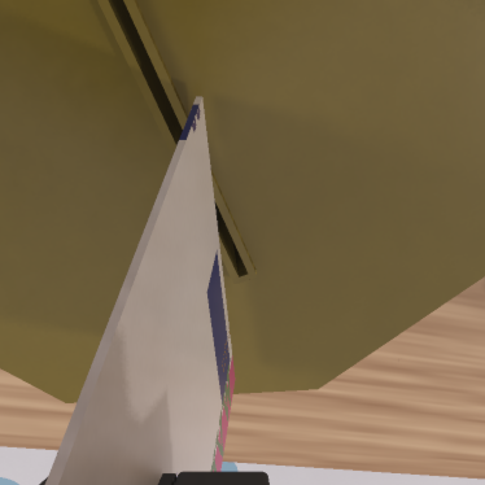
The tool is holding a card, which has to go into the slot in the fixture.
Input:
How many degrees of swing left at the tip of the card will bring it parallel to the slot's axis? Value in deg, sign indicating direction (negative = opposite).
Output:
11

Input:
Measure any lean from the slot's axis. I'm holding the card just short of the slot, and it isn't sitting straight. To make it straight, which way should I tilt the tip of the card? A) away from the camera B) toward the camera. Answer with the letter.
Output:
B

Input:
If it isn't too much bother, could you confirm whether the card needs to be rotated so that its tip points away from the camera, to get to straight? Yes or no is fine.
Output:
No

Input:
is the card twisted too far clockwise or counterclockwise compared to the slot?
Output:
clockwise

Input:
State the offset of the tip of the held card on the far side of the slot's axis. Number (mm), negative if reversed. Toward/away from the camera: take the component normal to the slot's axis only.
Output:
21
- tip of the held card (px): (218, 257)
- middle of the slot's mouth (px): (180, 139)
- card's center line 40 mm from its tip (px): (176, 444)
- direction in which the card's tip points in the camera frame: [0.00, -0.62, 0.79]
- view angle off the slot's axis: 28 degrees
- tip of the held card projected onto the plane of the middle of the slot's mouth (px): (217, 250)
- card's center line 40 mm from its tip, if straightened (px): (244, 453)
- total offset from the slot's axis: 21 mm
